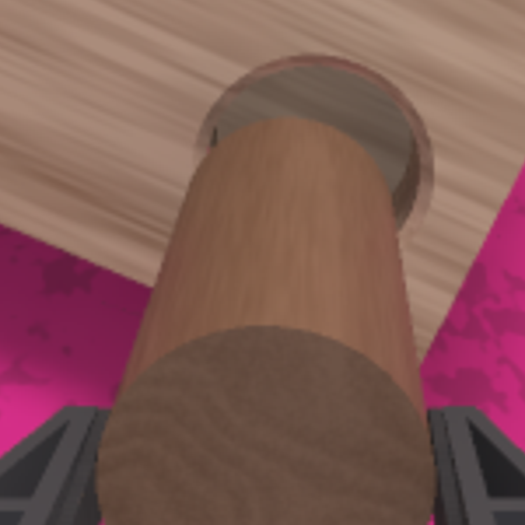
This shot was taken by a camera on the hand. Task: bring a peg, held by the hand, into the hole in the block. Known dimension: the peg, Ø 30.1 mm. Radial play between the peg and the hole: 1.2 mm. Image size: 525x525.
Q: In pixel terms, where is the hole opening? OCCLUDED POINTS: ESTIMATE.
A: (313, 175)
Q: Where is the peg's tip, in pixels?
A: (288, 221)
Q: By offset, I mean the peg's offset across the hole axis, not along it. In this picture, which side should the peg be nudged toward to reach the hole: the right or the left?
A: It should be nudged toward the right.
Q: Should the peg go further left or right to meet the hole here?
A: right
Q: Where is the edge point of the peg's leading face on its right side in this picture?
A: (393, 227)
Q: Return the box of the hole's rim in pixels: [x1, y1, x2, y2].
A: [205, 68, 421, 277]
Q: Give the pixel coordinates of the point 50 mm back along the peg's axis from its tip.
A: (277, 353)
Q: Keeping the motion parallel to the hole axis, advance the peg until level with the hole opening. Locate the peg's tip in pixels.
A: (290, 196)
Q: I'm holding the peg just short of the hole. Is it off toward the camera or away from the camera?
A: It's off away from the camera.
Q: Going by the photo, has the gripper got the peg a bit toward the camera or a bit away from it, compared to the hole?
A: A bit away from the camera, 3.5 mm.
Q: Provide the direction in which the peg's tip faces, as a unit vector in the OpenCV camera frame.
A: [0.00, -0.31, 0.95]
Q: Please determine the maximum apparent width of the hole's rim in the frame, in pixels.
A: 216 px
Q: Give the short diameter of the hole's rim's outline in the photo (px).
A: 208 px
